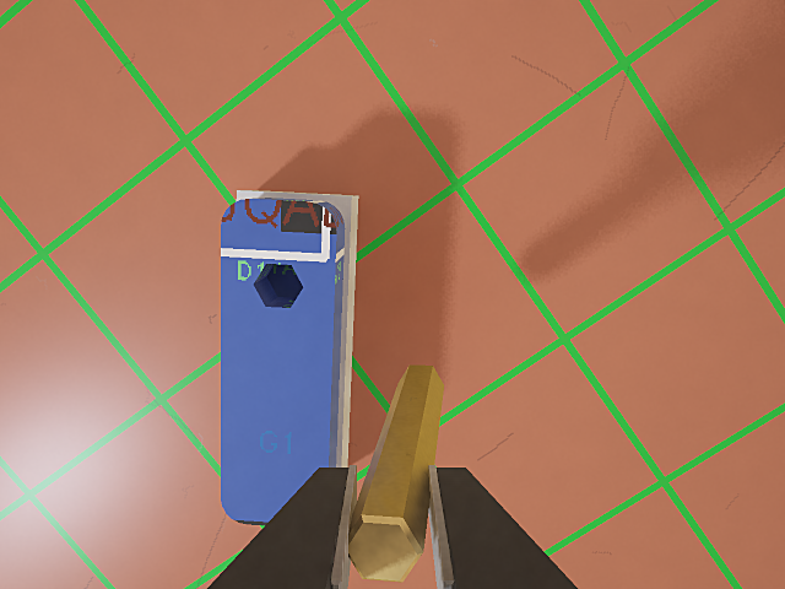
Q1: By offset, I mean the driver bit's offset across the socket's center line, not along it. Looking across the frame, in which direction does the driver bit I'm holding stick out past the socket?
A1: To the right.

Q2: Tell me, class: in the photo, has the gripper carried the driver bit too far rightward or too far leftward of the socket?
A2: It has carried it too far rightward.

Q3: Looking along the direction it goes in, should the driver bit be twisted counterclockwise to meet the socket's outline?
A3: No.

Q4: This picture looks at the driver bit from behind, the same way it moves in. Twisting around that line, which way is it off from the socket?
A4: Counterclockwise.

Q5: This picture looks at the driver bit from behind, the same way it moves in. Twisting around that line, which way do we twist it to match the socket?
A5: Clockwise.

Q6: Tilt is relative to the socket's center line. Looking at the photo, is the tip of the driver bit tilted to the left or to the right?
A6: To the right.

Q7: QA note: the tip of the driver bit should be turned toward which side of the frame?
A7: Left

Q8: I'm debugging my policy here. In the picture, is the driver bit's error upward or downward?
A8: Downward

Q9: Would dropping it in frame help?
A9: No
